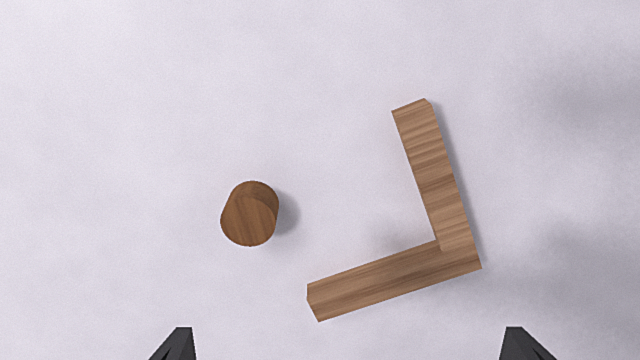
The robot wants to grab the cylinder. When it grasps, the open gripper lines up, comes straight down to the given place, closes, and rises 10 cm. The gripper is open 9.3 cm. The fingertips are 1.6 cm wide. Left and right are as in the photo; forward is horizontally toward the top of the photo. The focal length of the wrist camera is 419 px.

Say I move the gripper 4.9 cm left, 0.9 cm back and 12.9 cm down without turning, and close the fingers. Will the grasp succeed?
Yes.

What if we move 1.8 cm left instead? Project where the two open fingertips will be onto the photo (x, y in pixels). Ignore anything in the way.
(135, 348) and (442, 347)

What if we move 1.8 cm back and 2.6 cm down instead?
(218, 331) and (465, 331)
